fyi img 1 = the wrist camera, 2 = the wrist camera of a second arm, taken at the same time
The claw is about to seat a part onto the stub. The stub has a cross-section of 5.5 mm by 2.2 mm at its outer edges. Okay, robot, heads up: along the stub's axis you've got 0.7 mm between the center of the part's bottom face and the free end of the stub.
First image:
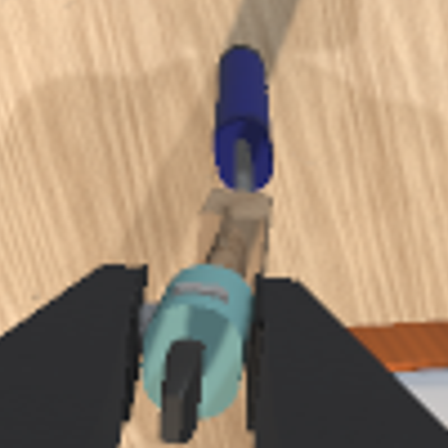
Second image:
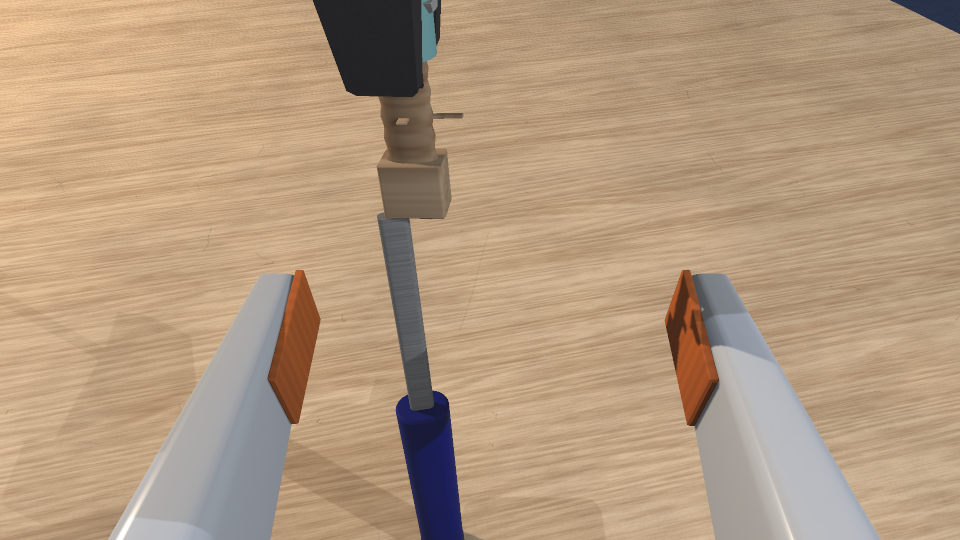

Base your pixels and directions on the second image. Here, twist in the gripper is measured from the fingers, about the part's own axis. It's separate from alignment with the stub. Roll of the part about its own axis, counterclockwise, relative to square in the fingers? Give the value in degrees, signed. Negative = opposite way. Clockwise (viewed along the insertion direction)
0.1
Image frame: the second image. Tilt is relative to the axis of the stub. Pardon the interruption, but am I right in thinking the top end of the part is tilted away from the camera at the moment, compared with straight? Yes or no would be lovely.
Yes
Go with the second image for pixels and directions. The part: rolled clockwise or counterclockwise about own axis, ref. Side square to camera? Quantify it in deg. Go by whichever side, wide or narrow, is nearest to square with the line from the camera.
14.9° clockwise
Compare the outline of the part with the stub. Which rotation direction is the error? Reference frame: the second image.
Clockwise
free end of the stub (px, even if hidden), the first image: (244, 268)
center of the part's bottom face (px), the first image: (238, 233)
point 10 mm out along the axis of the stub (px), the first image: (245, 297)
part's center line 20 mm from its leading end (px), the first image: (216, 295)
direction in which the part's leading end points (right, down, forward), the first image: [0.07, -0.32, 0.95]
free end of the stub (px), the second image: (392, 215)
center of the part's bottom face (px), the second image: (419, 209)
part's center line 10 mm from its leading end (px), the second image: (412, 156)
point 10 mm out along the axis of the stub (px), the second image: (385, 165)
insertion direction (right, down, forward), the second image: [0.03, 0.75, 0.66]
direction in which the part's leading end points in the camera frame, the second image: [0.06, 0.82, 0.57]
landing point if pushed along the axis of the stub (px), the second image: (419, 212)
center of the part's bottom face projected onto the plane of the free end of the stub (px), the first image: (238, 231)
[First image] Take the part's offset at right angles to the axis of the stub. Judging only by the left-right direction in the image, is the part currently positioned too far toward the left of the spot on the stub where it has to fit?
Yes
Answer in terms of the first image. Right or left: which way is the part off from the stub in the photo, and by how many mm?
Left, 0.7 mm
